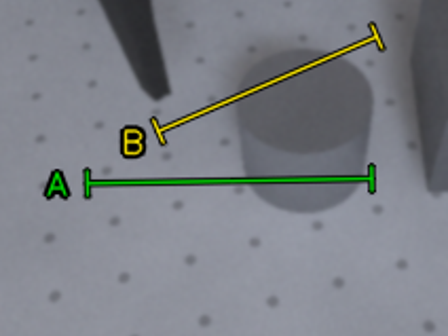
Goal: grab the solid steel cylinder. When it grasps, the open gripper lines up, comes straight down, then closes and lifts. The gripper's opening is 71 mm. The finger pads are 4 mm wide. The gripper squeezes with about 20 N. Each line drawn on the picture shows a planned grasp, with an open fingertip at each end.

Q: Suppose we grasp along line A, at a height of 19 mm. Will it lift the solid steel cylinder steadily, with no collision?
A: No
